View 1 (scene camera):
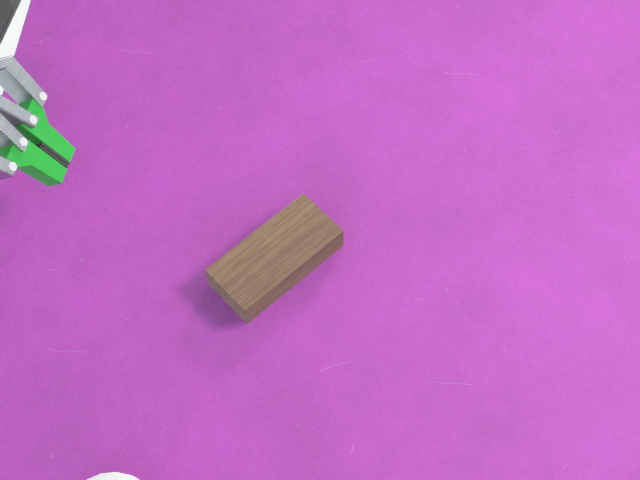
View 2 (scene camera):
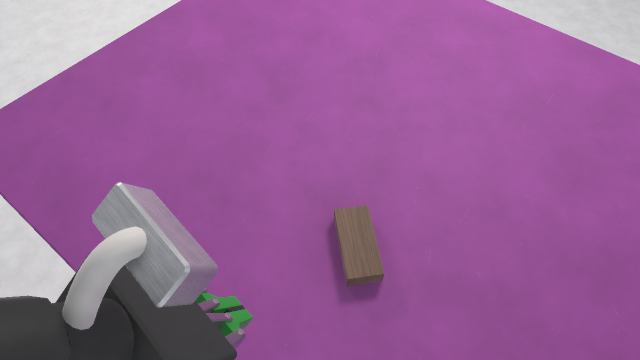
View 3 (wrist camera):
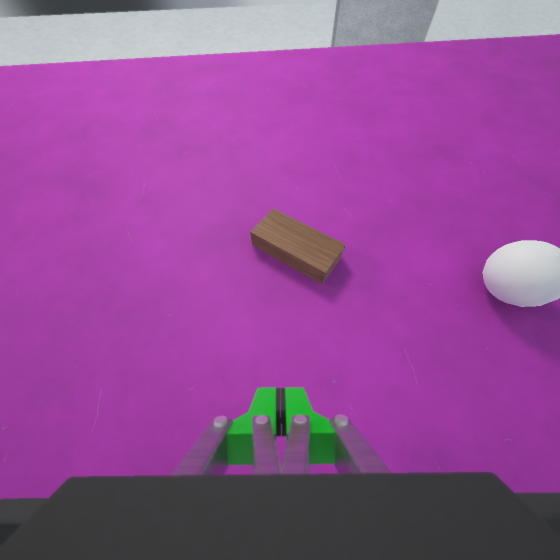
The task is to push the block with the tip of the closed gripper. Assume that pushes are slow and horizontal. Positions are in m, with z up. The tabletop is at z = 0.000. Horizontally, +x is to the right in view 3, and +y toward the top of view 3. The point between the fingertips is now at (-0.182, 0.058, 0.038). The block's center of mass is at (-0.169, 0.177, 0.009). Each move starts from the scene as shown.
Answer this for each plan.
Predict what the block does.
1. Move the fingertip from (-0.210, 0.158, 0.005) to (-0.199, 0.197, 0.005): It slides, and turns clockwise by about 30° (seen from above).
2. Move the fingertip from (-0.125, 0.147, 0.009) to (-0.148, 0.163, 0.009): It slides along with almost no turn.
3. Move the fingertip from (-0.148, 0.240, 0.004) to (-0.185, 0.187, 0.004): It slides, and turns counterclockwise by about 45° (seen from above).
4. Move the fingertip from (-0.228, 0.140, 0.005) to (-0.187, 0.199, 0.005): It slides, and turns clockwise by about 40° (seen from above).
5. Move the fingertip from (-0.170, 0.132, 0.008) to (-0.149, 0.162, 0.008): It slides, and turns counterclockwise by about 25° (seen from above).
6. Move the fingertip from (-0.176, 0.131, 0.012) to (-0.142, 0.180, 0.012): It slides, and turns counterclockwise by about 55° (seen from above).
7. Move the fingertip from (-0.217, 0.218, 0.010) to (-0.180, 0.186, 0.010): It slides along with almost no turn.
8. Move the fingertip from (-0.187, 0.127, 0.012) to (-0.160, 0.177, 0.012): It slides, and turns counterclockwise by about 35° (seen from above).
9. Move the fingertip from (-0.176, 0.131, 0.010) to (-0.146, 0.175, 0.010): It slides, and turns counterclockwise by about 45° (seen from above).
